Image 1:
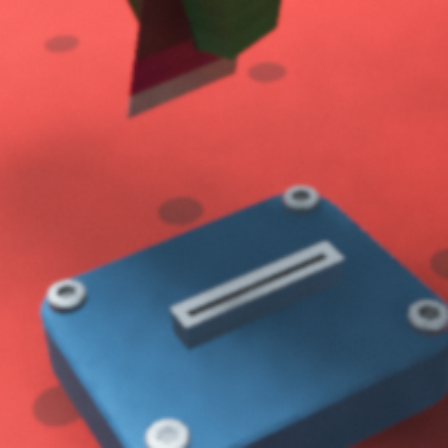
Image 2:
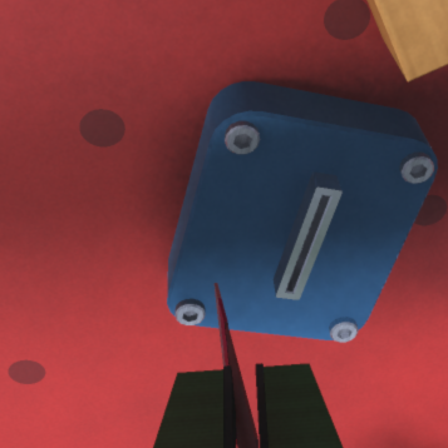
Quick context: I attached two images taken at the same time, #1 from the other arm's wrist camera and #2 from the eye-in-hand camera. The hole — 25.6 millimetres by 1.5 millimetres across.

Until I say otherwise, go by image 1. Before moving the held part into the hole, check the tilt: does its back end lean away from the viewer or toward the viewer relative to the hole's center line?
away

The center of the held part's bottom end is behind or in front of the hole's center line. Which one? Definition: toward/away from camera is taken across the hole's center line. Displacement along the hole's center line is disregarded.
behind

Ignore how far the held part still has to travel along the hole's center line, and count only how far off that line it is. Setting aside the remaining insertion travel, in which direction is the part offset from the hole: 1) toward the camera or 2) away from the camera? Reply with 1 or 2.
2

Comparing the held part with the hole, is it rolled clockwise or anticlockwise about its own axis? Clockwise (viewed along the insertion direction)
anticlockwise

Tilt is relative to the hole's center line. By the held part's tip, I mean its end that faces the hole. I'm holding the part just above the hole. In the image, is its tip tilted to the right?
No

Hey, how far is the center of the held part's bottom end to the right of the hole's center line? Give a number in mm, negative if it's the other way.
-9.8

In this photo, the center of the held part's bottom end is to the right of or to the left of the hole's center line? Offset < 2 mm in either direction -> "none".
left

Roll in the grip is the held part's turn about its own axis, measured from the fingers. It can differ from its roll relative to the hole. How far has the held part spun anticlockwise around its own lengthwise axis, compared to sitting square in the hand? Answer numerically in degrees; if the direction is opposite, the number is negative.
1
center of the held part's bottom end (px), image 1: x=183, y=94
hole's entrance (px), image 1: x=258, y=282
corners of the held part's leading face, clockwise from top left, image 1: x=128, y=116, x=231, y=72, x=233, y=73, x=130, y=118
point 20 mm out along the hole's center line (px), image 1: x=253, y=182
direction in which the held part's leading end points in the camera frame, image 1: [-0.11, 0.81, 0.57]
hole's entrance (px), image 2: x=307, y=246
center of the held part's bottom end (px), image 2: x=222, y=345
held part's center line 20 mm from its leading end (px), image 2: x=245, y=439
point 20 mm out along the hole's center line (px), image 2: x=324, y=322
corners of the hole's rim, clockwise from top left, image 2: x=323, y=196, x=330, y=197, x=293, y=292, x=286, y=291
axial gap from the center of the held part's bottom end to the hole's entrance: 26.3 mm
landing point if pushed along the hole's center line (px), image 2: x=216, y=238
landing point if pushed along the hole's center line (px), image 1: x=194, y=224
